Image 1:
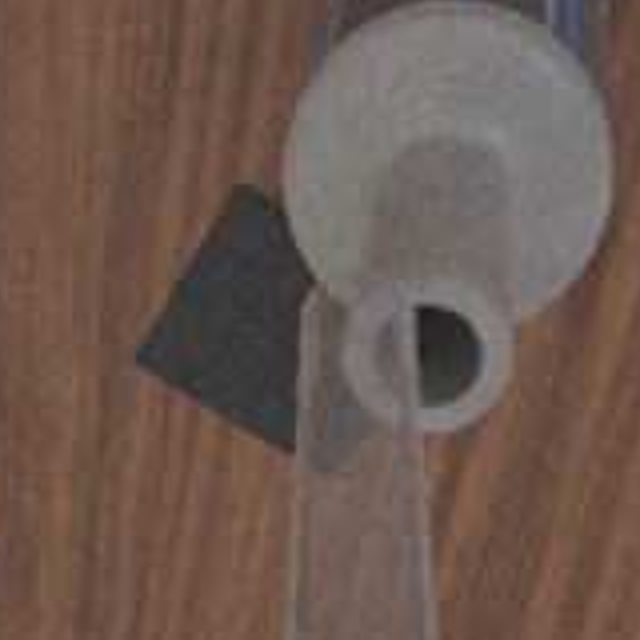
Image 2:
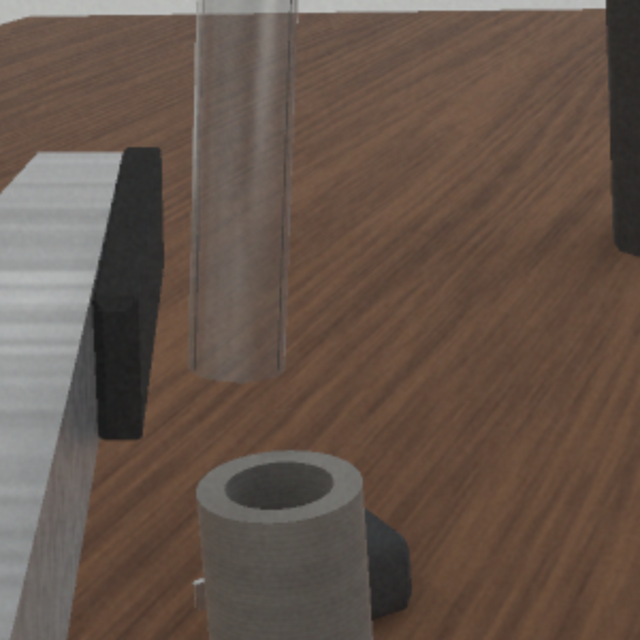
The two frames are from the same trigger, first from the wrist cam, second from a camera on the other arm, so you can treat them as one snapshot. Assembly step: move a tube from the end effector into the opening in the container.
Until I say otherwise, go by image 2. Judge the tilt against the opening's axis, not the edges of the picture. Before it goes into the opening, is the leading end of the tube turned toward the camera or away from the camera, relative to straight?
toward
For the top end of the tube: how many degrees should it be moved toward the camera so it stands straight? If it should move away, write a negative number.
+3°
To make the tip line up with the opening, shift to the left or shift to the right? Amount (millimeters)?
3.4 mm right
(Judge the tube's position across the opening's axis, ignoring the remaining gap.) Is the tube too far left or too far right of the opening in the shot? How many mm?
Left, 3.4 mm
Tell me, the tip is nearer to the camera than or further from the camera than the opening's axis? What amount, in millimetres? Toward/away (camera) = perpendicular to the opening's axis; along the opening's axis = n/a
9.8 mm further
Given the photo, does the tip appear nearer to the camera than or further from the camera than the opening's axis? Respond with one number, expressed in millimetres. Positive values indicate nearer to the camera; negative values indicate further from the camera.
-9.8
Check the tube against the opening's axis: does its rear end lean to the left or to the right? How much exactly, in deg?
6° right
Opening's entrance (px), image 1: (427, 357)
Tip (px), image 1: (357, 321)
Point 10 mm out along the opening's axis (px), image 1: (421, 411)
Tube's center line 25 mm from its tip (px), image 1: (359, 450)
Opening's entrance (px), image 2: (279, 485)
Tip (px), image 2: (236, 367)
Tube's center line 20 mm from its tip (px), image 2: (241, 179)
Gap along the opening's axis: 9.1 mm
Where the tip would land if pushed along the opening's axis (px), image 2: (242, 448)
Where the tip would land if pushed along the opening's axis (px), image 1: (365, 273)
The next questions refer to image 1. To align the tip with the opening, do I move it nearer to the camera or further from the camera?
Further
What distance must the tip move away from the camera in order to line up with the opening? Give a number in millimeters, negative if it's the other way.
7.6
